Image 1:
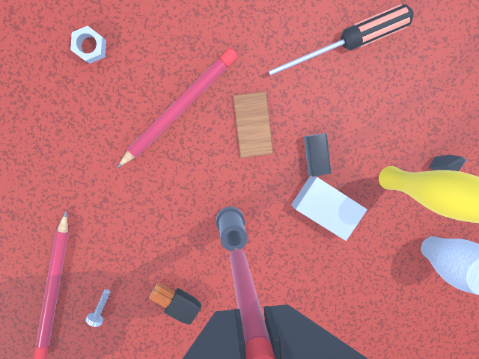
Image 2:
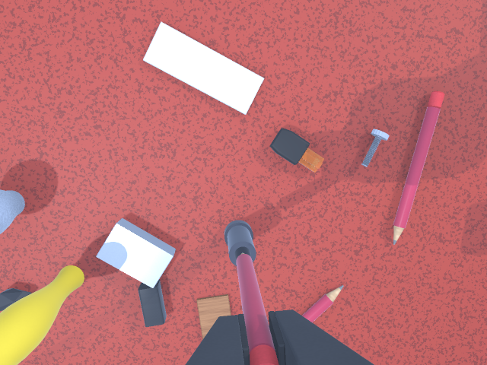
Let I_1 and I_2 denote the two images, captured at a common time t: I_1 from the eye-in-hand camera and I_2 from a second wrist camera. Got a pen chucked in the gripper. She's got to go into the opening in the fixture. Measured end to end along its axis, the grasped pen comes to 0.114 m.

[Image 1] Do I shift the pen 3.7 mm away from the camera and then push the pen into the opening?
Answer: Not yet. That move goes the wrong way. Move the pen 3.7 mm toward the camera. Then guide it straight in.
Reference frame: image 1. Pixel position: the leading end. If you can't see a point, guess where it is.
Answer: (235, 248)
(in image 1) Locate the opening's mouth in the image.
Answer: (233, 238)
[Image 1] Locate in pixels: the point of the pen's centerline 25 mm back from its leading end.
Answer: (239, 263)
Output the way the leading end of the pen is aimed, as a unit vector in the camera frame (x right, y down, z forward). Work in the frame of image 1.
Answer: [-0.08, -0.14, 0.99]
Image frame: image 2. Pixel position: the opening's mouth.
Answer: (242, 254)
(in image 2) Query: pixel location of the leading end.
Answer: (242, 253)
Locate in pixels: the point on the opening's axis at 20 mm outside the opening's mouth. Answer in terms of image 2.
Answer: (244, 265)
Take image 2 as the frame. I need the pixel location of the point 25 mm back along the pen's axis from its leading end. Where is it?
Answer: (245, 268)
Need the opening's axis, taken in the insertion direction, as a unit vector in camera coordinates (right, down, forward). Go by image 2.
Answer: [-0.07, -0.15, 0.99]
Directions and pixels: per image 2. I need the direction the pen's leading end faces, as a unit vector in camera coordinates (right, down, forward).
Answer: [-0.06, -0.15, 0.99]
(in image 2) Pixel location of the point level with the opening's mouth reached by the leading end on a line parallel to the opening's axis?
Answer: (241, 248)
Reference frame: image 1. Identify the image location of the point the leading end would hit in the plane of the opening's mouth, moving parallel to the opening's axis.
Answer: (234, 244)
